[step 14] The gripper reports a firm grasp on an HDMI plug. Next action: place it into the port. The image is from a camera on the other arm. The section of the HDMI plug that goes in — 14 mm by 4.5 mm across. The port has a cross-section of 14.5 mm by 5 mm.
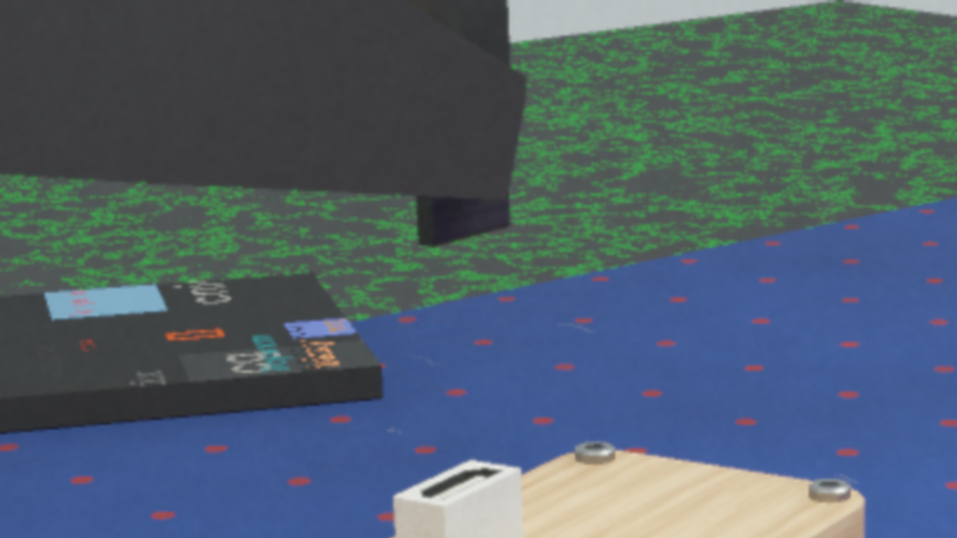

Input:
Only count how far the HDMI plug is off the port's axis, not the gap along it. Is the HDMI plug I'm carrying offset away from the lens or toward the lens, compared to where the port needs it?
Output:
It's offset toward the lens.
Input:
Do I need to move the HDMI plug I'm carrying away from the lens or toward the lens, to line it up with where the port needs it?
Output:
I need to move it away from the lens.
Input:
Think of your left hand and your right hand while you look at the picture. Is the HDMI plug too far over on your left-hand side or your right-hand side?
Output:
It's too far over on the right-hand side.
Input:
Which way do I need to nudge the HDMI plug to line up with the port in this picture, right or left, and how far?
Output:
Left, 2 mm
